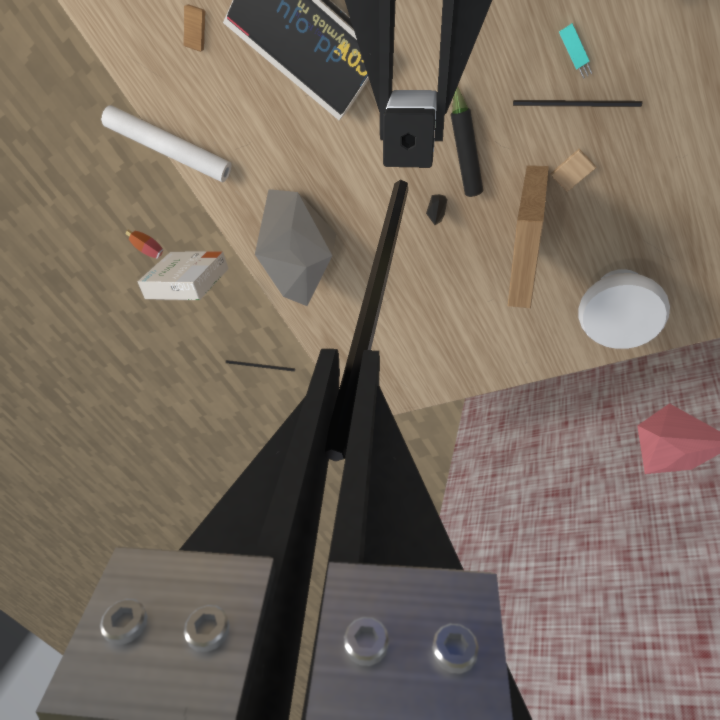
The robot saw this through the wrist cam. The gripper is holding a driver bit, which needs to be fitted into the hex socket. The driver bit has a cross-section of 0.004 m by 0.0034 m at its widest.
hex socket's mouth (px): [408, 141]
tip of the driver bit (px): [401, 185]
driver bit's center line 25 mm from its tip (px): [386, 245]
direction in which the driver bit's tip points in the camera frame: [0.18, -0.73, 0.66]
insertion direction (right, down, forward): [0.13, -0.60, 0.79]
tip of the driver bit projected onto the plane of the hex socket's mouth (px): [408, 149]
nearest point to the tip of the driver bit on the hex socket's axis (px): [400, 176]
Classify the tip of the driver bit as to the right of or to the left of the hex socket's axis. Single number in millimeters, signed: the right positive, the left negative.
1
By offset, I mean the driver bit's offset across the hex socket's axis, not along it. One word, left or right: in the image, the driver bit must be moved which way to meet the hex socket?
left
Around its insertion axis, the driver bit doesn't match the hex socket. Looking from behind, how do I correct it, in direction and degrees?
Clockwise by 7°
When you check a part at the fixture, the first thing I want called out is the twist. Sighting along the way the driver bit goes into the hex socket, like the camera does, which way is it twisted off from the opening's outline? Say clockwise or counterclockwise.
counterclockwise
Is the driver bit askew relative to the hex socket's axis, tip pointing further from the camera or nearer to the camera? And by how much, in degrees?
11 deg nearer
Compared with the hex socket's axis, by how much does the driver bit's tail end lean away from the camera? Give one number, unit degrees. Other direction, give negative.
11
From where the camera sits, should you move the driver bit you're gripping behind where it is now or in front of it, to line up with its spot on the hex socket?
In front
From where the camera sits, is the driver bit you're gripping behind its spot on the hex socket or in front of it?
Behind
